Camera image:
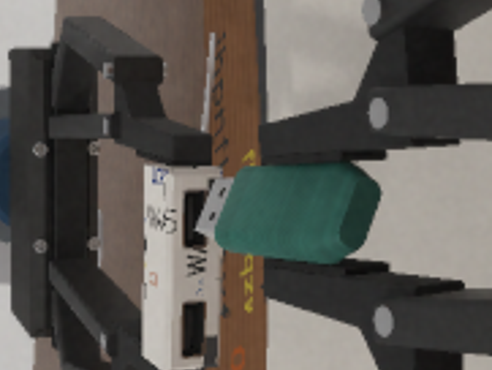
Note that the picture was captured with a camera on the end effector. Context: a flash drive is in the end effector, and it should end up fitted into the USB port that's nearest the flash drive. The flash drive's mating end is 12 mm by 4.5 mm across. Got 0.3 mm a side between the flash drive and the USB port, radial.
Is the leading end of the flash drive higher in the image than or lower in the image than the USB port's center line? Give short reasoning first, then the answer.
Tip at (213, 208), USB port at (195, 219)
Gap along the axis ≈ 11.9 mm
Pushed straight in, it lands at (191, 202)
Its miss has a component of 15.1 px toward the top of the picture
Scale that way ≈ 4.47 px/mm
Offset = 15.1 / 4.47 = 3.4 mm
Final answer: Higher
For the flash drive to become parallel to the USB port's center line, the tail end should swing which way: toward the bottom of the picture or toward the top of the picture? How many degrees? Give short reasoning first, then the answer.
Tip at (213, 208)
50 mm back along its center line: (352, 213)
If it were straight, that would be at (336, 245)
The difference has a component of 35.8 px toward the top of the picture
At about 6.17 px/mm, that's 35.8 / 6.17 = 5.8 mm
Its tail end leans asin(5.8 / 50) = 7° that way, so its tip points toward the bottom of the picture
Final answer: Down, 7°
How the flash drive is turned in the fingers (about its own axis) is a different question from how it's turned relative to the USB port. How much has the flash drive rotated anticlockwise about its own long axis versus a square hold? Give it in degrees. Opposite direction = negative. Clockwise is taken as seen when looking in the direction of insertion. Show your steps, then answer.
Across its tip, its midline runs from (202, 234) to (223, 182)
Square in the fingers, that would run from (214, 236) to (212, 180)
So it's rolled about 27° clockwise
Final answer: -27
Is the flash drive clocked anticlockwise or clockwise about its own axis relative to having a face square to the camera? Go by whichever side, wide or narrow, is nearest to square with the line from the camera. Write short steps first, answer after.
Across its tip, its midline runs from (202, 234) to (223, 182)
Square to the camera, that would run from (212, 236) to (214, 180)
So it's rolled about 23° clockwise
Final answer: Clockwise
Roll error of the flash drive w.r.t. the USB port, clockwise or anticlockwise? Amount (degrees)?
Clockwise, 27°
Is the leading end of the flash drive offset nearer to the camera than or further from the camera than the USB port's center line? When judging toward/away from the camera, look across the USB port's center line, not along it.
Nearer
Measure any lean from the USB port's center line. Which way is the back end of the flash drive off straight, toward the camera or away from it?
Away from the camera, by 2°.
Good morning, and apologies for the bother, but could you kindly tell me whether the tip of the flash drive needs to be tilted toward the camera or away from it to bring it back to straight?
Away
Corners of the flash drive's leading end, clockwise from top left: (215, 178), (231, 187), (211, 238), (193, 230)
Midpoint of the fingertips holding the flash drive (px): (284, 210)
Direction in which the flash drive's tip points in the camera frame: [-0.27, 0.01, 0.96]
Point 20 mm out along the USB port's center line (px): (232, 231)
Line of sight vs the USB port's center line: 24°
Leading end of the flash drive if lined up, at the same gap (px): (216, 226)
